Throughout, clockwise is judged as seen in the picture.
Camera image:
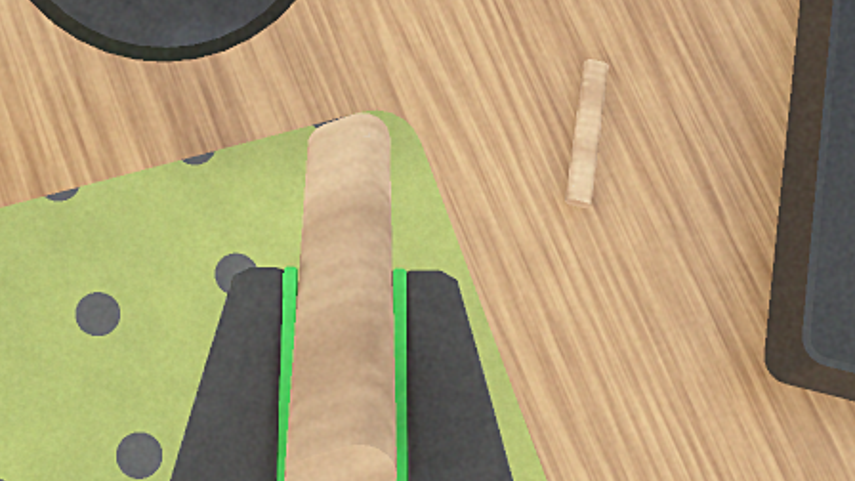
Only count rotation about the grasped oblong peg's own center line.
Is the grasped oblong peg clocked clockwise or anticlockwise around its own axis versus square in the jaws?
Anticlockwise

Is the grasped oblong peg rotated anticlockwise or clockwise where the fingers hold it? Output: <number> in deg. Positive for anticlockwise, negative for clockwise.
+23
